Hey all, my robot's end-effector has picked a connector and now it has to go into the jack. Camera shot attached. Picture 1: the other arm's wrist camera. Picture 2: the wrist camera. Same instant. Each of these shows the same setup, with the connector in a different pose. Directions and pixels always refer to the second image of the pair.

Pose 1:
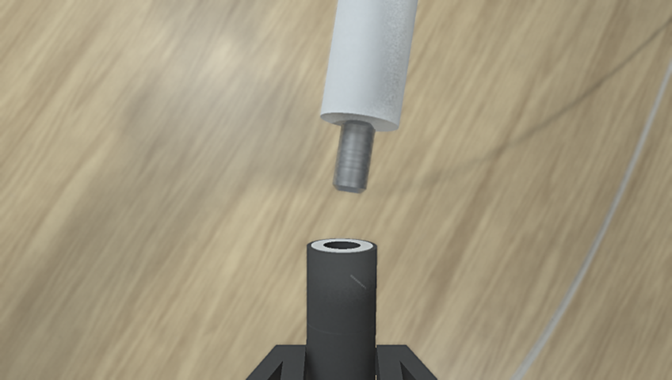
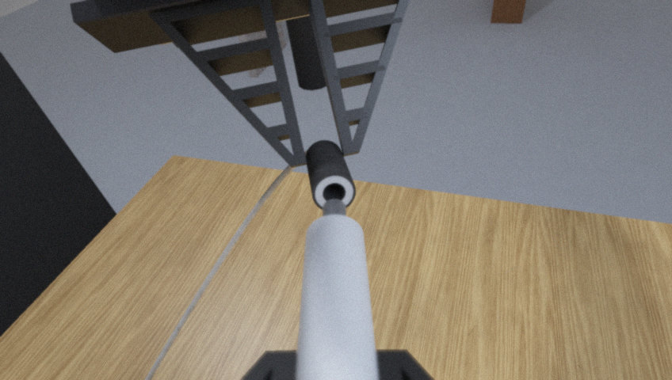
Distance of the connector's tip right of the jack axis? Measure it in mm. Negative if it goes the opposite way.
-1

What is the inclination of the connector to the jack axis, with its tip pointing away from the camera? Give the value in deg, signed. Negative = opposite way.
-5
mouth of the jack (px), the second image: [334, 193]
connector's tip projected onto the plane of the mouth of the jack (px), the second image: [329, 189]

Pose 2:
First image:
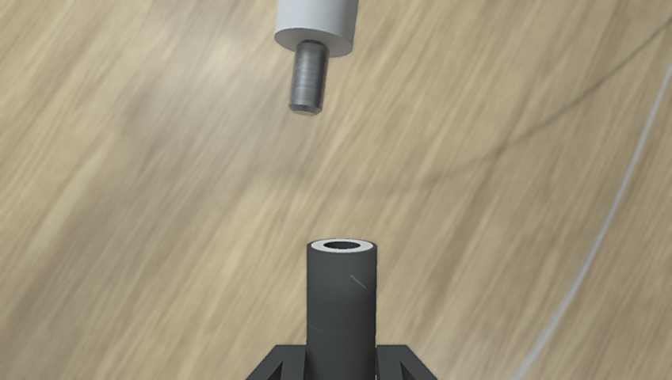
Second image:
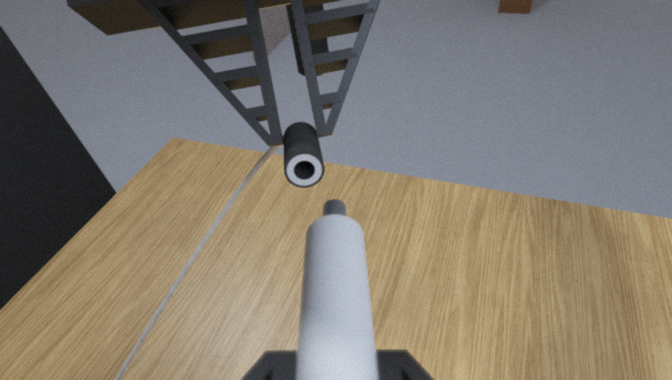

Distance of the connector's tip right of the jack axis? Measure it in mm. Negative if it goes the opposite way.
6

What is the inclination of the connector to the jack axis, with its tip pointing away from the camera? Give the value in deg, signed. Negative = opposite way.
-4
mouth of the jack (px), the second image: [304, 170]
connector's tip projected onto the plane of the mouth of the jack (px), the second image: [325, 167]

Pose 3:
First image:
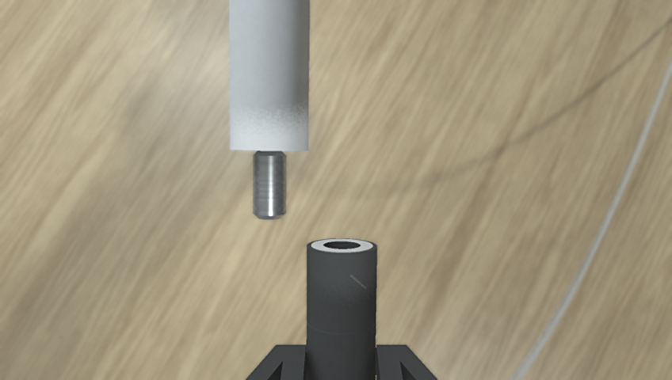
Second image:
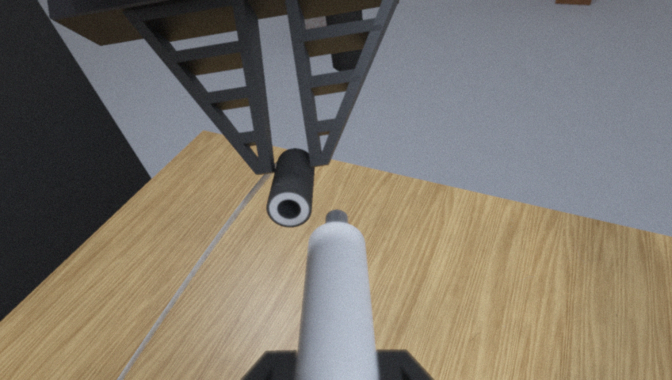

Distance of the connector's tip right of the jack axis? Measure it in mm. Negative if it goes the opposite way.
12

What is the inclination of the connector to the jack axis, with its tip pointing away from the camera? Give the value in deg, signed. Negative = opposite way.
1
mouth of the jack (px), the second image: [289, 209]
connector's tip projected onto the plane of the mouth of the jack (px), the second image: [336, 207]

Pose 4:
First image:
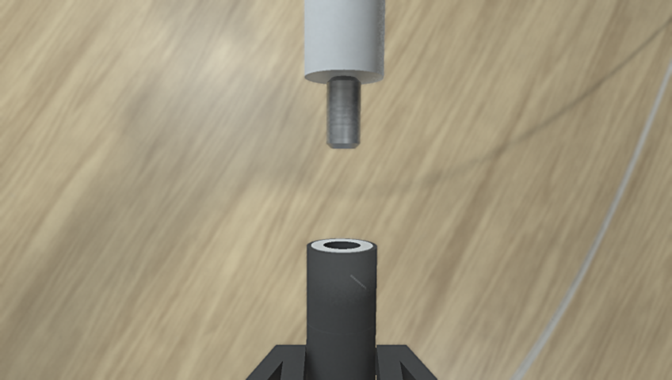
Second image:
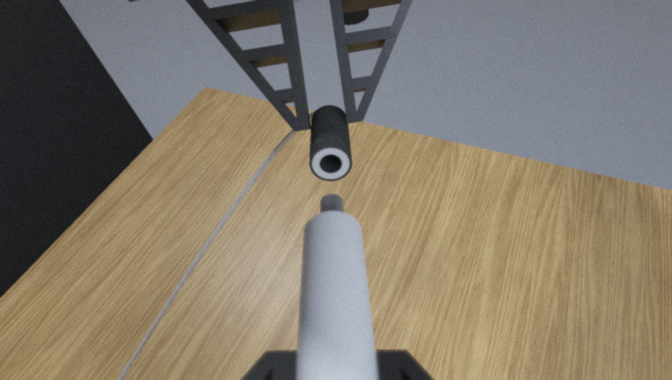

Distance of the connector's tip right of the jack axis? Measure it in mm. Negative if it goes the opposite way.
0

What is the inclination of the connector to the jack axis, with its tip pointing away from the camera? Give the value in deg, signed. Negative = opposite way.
0
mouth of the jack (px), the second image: [330, 163]
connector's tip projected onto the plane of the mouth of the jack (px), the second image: [330, 164]

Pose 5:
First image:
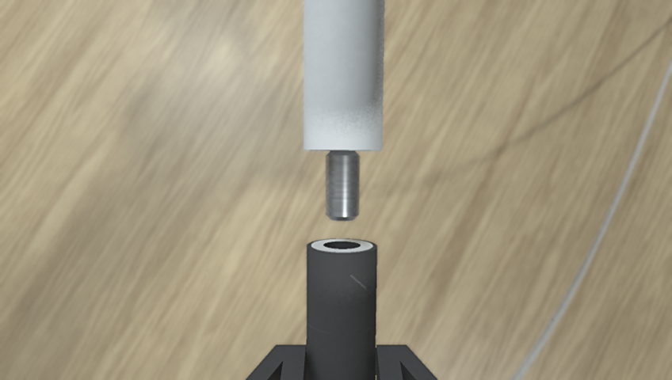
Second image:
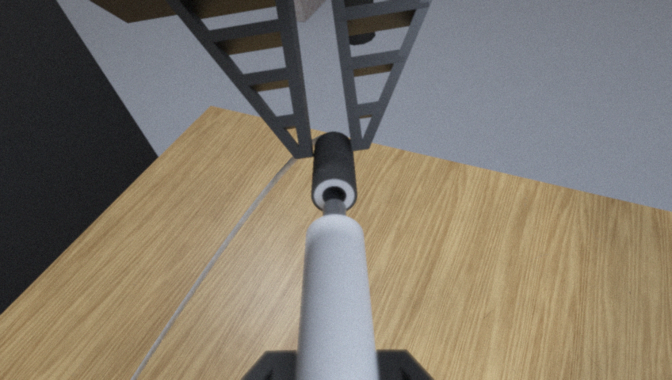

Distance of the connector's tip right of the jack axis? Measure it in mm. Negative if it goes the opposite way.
0

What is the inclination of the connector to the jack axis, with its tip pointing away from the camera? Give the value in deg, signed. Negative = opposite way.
0
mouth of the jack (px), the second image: [334, 195]
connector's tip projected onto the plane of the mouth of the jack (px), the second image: [334, 195]
